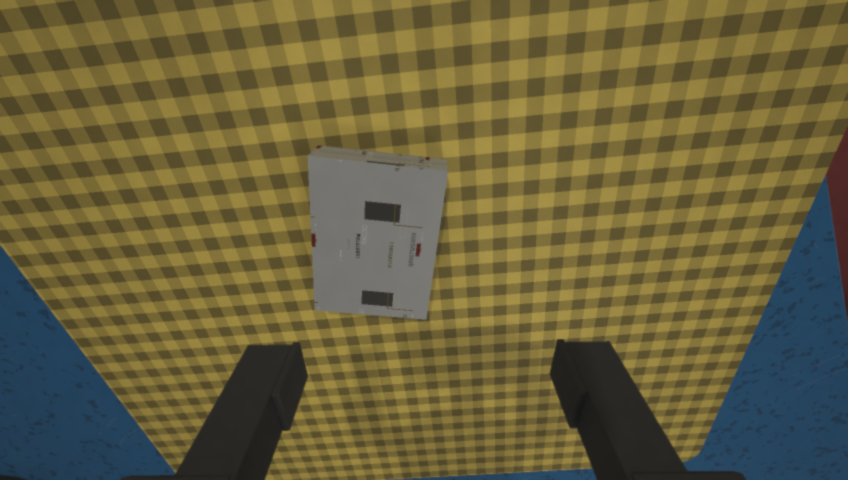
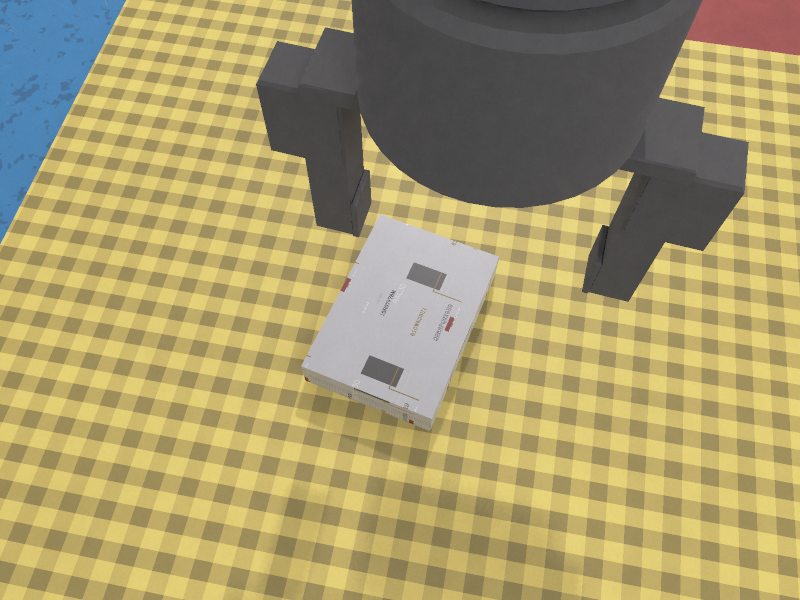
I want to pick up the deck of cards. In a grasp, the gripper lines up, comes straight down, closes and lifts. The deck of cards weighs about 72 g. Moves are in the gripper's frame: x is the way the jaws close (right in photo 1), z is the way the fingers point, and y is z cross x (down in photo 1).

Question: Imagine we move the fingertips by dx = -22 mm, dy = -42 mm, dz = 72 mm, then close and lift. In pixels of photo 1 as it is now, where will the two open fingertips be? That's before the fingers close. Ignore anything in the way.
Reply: (285, 168) and (469, 165)

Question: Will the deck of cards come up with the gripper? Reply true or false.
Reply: true

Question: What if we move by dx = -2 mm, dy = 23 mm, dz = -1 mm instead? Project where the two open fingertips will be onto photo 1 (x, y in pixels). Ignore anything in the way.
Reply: (309, 406) and (538, 404)

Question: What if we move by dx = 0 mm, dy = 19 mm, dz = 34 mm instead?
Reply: (334, 330) and (522, 328)

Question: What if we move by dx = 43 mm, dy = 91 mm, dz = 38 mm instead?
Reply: (432, 422) and (583, 421)

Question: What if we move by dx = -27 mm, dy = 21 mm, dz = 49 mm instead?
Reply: (284, 311) and (457, 309)
